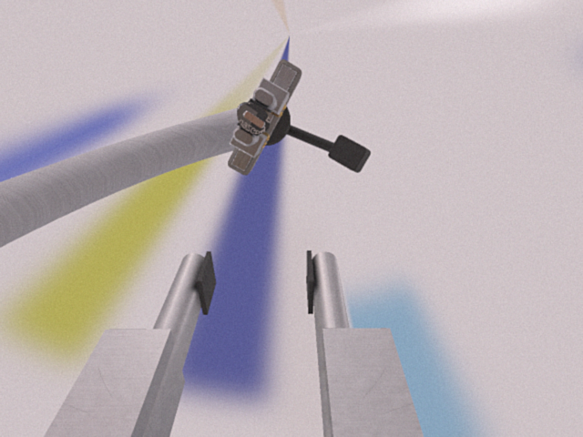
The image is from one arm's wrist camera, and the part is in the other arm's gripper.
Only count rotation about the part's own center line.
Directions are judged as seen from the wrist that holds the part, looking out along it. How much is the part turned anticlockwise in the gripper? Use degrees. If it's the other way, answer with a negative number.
4

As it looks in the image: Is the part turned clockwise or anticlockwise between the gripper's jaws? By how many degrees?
4° clockwise

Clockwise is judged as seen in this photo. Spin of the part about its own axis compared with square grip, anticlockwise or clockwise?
Clockwise
